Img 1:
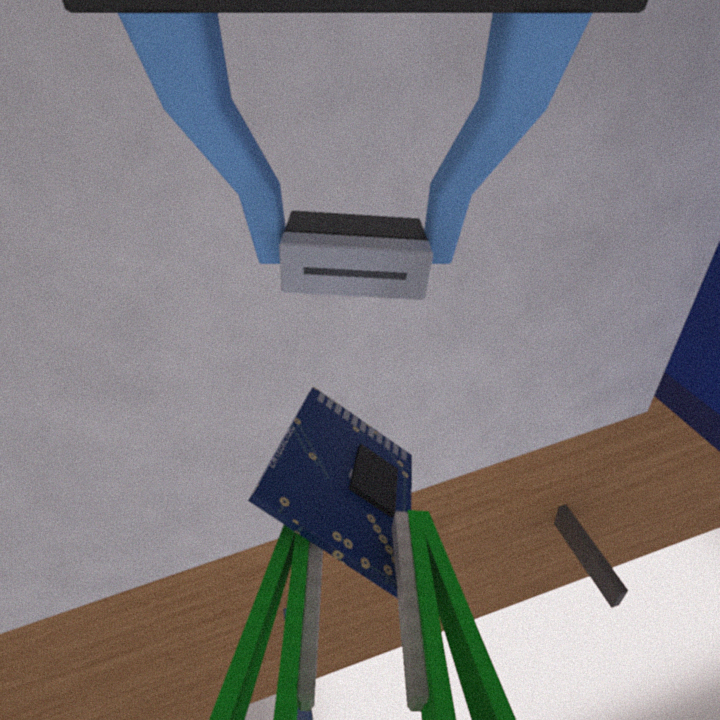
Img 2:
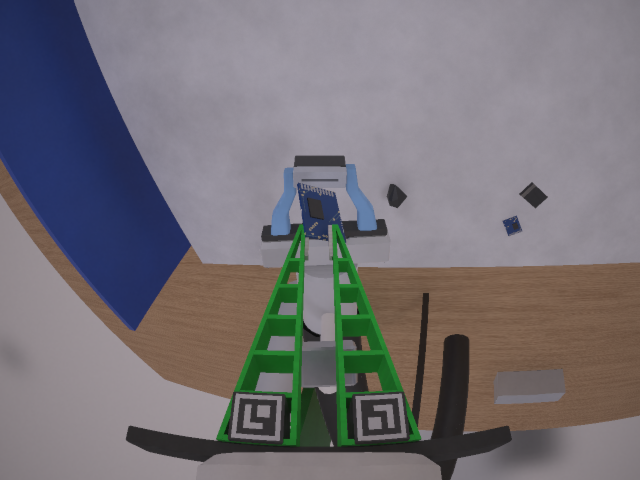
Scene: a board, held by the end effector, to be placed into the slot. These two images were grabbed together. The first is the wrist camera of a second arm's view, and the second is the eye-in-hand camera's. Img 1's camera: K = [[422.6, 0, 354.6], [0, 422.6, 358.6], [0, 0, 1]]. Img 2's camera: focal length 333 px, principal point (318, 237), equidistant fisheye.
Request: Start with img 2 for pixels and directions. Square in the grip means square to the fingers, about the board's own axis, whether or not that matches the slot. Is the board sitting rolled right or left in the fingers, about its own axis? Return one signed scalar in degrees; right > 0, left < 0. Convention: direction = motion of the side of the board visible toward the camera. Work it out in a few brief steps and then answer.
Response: Across its leading end, its midline runs from (297, 183) to (334, 192)
Square in the fingers, that would run from (294, 190) to (337, 185)
So it's rolled about 32° right
=> 32
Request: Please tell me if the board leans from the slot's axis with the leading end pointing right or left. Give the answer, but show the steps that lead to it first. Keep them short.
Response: Leading end at (316, 188)
30 mm back along its center line: (325, 233)
If it were straight, that would be at (316, 222)
The difference has a component of 9.2 px right
At about 1.99 px/mm, that's 9.2 / 1.99 = 4.6 mm
Its rear end leans asin(4.6 / 30) = 9° that way, so its leading end points left
=> Left
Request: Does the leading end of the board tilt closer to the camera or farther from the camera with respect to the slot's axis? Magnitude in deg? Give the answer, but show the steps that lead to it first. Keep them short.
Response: Leading end at (316, 188)
30 mm back along its center line: (325, 233)
If it were straight, that would be at (316, 222)
The difference has a component of 13.2 px farther from the camera
At about 1.48 px/mm, that's 13.2 / 1.48 = 8.9 mm
Its rear end leans asin(8.9 / 30) = 17° that way, so its leading end points closer to the camera
=> Closer, 17°
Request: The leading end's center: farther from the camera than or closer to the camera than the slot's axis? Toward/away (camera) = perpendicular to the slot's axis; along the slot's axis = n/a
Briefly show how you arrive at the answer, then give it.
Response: Img 2: leading end at (316, 188), slot at (319, 180)
Img 1: leading end at (361, 423), slot at (355, 273)
Let g be the gap along the axis, d the offset away from img 2's camera, and s the offset to the right in img 2
s ≈ -2.0 mm
In img 2 it looks 4.4 mm out along the axis: 0.55 g + 0.83 d + 0.01 s = 4.4
In img 1 it looks 29.6 mm out along the axis: 0.44 g - 0.89 d - 0.08 s = 29.6
Solving: g = 33.2 mm, d = -16.7 mm
=> Closer
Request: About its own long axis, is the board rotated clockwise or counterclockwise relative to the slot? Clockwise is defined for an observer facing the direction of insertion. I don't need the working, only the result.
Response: Clockwise
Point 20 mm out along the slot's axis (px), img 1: (356, 318)
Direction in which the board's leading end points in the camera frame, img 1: [0.13, -0.34, 0.93]
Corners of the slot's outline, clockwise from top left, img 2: (301, 179), (338, 179), (338, 181), (301, 181)
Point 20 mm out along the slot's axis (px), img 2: (319, 197)
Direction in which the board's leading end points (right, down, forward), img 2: [-0.15, -0.86, 0.48]
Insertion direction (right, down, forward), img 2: [0.00, -0.69, 0.73]
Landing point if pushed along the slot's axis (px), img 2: (316, 158)
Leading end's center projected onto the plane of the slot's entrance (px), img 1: (358, 331)
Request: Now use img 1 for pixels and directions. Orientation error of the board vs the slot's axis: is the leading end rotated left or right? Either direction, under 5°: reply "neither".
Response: Right
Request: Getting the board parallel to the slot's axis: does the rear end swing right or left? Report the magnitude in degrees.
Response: Right, 7°
